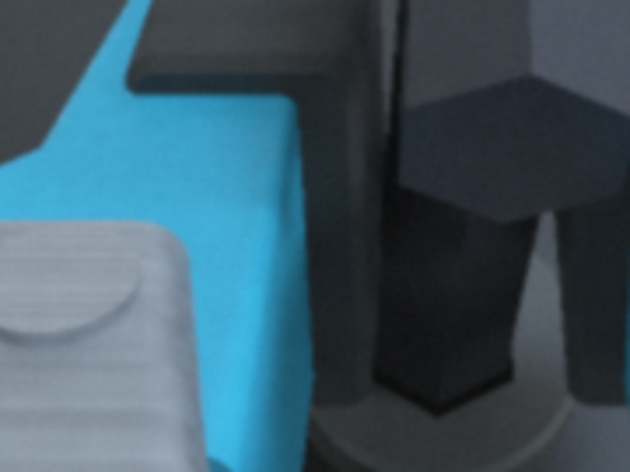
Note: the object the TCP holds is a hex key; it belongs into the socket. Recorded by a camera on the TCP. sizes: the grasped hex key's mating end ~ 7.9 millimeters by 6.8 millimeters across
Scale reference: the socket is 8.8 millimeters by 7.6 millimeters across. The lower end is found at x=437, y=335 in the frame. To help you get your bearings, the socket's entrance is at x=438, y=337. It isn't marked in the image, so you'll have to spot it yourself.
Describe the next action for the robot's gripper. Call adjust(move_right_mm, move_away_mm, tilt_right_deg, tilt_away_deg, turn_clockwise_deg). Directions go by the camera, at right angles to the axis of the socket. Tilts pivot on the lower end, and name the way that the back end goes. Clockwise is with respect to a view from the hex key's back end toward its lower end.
adjust(0.1, 0.0, 0, 0, 0)
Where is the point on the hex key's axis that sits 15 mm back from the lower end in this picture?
x=462, y=171
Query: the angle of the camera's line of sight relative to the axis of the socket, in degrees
28
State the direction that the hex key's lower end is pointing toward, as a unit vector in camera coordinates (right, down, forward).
[-0.09, 0.68, 0.73]
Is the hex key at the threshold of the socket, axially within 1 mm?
Yes
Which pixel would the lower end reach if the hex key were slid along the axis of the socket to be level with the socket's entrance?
x=437, y=336
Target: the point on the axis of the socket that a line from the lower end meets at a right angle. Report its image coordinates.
x=438, y=336
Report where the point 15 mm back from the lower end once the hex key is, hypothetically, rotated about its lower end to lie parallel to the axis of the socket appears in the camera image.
x=462, y=171
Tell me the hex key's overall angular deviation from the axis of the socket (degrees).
0
